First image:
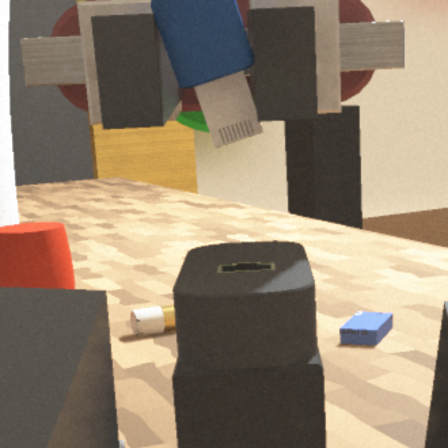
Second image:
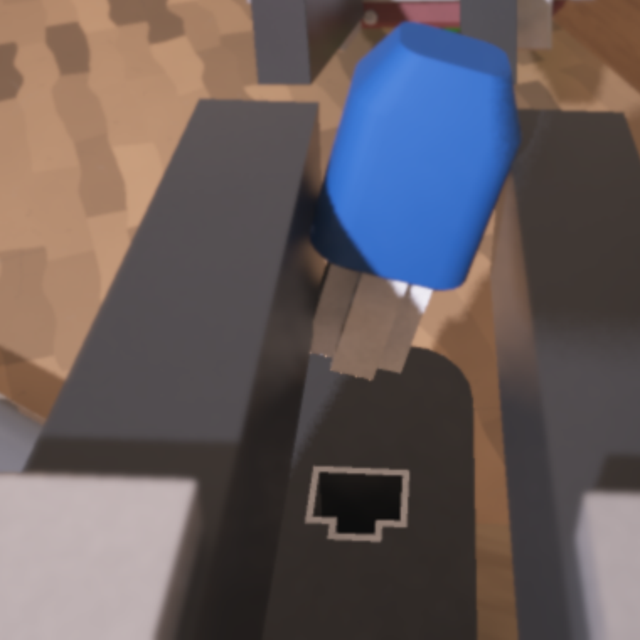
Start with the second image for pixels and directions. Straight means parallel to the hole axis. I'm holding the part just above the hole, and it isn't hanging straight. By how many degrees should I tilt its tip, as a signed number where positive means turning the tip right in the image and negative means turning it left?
16°
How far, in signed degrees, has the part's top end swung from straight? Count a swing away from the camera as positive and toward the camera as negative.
+7°
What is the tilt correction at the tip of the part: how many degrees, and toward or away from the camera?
7° away from the camera
